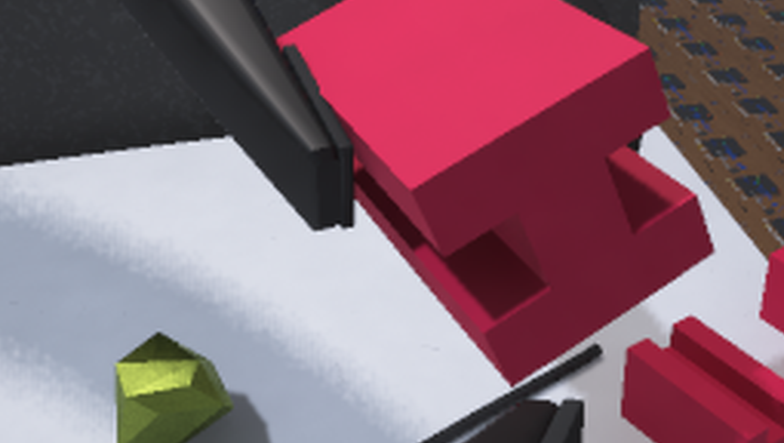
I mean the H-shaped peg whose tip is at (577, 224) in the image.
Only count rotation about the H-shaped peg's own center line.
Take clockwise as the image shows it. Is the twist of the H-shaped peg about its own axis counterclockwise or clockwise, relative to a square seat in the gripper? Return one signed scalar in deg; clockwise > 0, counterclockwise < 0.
-20.5
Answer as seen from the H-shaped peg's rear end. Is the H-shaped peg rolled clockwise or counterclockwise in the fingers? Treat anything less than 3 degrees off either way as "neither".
Clockwise
